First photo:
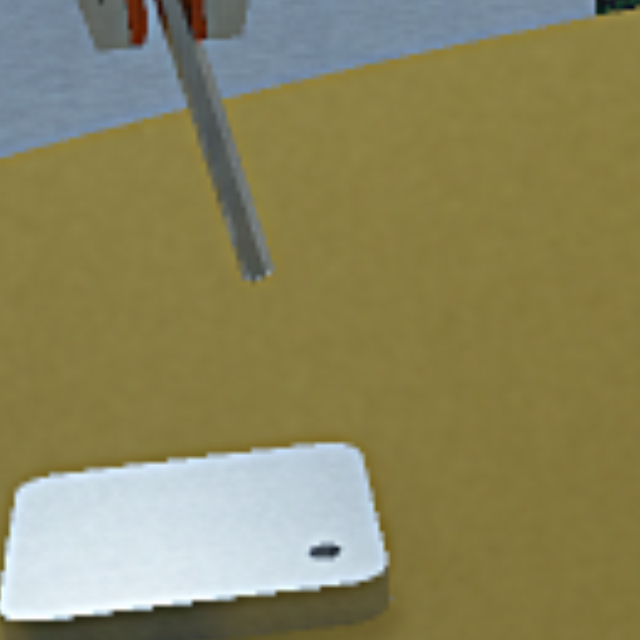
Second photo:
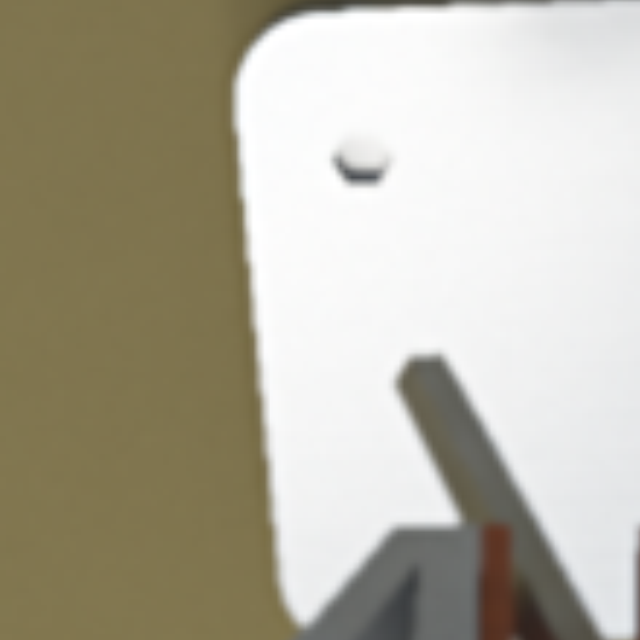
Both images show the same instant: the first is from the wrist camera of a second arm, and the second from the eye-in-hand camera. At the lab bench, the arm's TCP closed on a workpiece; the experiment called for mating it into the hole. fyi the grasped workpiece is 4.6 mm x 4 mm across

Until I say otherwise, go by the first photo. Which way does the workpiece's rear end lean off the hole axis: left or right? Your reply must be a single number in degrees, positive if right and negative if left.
-11
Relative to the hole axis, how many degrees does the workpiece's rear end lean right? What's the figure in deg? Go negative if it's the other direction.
-11
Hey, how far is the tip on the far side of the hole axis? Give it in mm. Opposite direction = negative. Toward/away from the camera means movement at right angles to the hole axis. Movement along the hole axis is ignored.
1.9
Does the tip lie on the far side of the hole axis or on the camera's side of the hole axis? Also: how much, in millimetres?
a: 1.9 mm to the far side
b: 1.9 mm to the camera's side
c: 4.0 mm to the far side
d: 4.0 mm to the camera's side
a
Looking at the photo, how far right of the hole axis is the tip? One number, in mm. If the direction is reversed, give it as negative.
-5.4
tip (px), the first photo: [259, 276]
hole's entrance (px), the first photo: [324, 551]
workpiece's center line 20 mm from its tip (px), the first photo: [216, 142]
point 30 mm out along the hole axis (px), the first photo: [306, 360]
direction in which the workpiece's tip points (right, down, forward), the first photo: [0.25, 0.80, 0.54]
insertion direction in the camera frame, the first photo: [0.05, 0.84, 0.54]
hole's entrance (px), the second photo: [362, 160]
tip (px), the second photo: [424, 379]
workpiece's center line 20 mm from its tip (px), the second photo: [487, 497]
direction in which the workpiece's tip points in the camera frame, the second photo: [-0.20, -0.36, 0.91]
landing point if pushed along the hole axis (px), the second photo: [435, 182]
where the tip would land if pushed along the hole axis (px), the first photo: [287, 549]
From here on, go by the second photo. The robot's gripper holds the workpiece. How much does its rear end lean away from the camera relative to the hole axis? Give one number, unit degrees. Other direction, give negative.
-1
